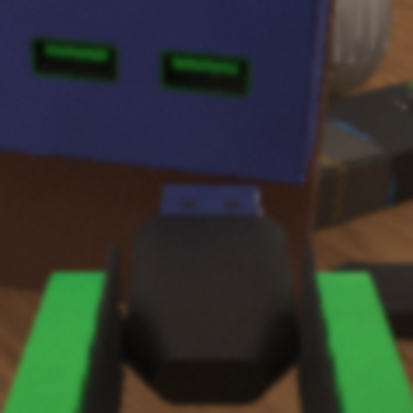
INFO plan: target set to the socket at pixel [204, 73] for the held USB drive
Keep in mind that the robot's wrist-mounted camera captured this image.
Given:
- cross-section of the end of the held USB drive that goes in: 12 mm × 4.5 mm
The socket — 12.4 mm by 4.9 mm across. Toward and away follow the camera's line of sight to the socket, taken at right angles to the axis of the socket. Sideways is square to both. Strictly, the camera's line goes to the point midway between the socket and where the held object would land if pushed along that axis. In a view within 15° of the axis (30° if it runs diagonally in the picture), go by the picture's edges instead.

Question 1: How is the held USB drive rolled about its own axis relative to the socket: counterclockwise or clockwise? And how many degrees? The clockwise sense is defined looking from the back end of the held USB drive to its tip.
counterclockwise, 2°
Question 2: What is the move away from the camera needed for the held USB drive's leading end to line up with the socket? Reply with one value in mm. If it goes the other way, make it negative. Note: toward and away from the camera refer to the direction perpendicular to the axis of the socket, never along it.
-5
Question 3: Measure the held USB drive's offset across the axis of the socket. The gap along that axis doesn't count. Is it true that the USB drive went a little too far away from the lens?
Yes
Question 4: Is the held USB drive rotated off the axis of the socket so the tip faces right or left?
left
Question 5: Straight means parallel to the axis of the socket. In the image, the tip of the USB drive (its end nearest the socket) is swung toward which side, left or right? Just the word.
left
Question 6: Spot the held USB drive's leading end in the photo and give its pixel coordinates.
[210, 200]
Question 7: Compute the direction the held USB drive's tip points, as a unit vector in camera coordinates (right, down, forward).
[0.00, -0.51, 0.86]
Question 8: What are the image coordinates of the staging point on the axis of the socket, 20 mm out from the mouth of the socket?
[173, 125]
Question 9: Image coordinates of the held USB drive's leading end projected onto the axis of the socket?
[165, 137]
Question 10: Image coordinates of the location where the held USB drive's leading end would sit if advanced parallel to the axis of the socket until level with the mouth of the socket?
[242, 128]
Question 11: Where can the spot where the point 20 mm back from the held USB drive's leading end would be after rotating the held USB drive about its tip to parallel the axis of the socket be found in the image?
[175, 280]
